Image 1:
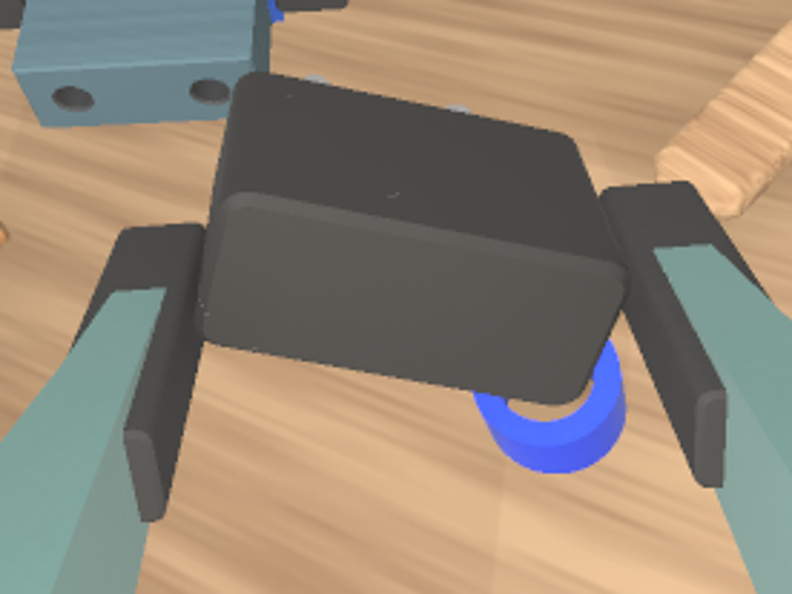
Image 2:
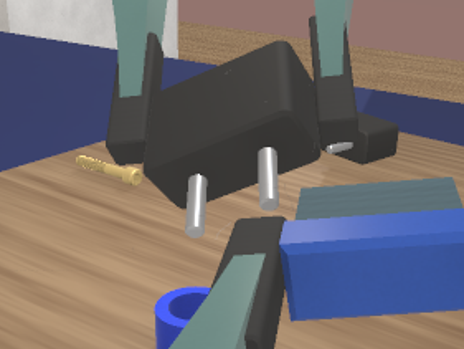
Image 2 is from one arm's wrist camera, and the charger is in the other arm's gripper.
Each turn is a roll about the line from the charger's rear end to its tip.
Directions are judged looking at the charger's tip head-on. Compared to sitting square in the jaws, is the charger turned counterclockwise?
yes
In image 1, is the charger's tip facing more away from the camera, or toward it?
away
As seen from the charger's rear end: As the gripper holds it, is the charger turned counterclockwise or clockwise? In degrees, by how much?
clockwise, 19°
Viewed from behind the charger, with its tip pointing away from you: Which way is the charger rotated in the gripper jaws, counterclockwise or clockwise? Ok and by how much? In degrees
clockwise, 19°
